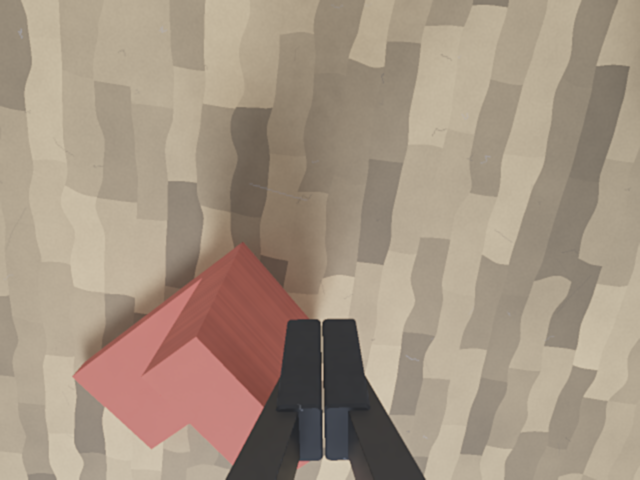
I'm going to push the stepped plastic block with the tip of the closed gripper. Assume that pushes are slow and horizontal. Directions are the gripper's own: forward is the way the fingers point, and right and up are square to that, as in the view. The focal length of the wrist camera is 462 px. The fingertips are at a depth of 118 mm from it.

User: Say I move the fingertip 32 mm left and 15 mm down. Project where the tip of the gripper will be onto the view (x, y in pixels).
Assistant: (201, 394)

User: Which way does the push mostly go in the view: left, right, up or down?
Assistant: left

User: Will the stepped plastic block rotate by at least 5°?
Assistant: Yes.
